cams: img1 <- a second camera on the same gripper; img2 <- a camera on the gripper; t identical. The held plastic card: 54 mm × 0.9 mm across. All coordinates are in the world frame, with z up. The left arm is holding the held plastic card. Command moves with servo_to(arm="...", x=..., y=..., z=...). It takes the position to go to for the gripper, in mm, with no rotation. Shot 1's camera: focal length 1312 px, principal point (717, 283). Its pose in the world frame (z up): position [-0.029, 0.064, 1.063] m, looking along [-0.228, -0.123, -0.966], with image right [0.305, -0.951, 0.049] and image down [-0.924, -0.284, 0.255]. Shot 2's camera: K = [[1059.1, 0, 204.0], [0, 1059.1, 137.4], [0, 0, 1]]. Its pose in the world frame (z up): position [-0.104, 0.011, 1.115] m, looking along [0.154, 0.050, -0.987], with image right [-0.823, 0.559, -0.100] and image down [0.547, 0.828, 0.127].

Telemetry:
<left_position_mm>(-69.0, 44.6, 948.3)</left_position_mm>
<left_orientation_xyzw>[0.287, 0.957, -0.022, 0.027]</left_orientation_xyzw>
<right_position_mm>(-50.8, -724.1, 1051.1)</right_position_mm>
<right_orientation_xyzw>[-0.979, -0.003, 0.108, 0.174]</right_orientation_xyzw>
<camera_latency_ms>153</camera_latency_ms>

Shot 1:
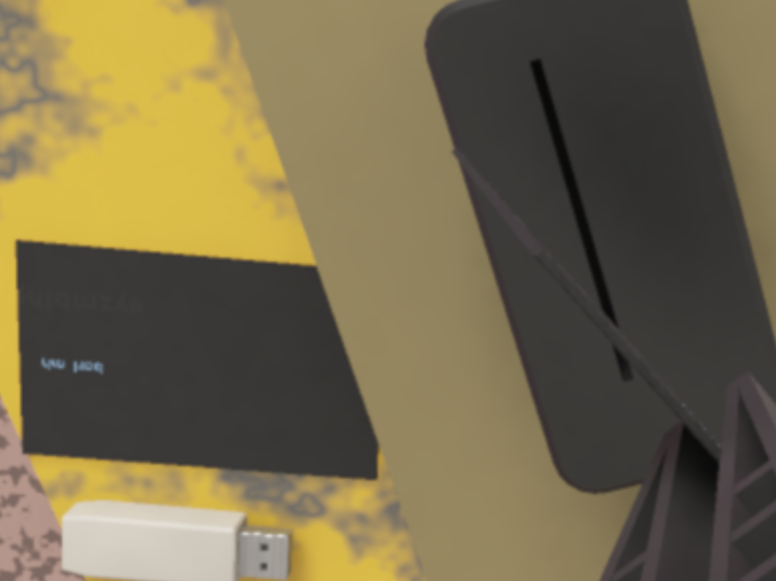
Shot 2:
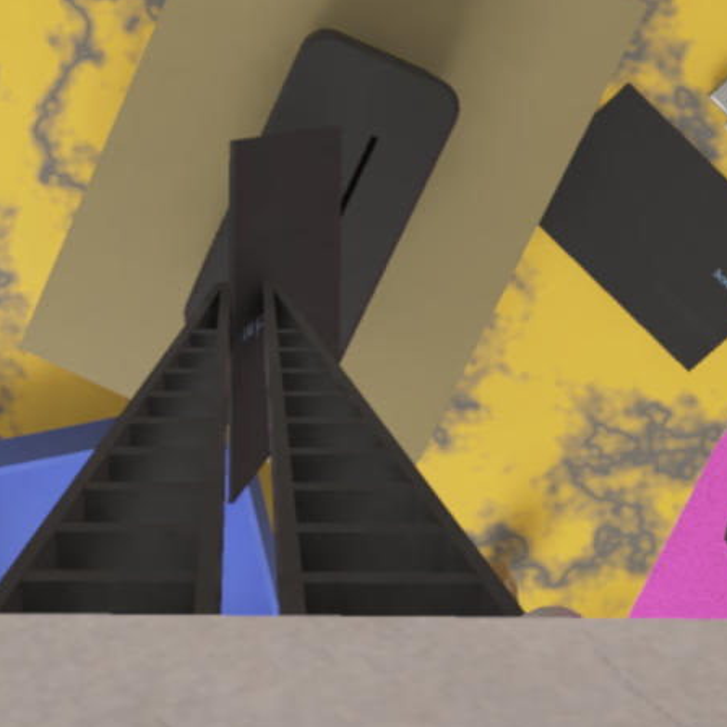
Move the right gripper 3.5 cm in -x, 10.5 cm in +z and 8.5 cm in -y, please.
servo_to(arm="right", x=-85.8, y=-809.1, z=1156.1)
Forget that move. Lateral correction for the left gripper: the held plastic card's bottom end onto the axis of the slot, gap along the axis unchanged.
servo_to(arm="left", x=-65.4, y=46.6, z=948.3)
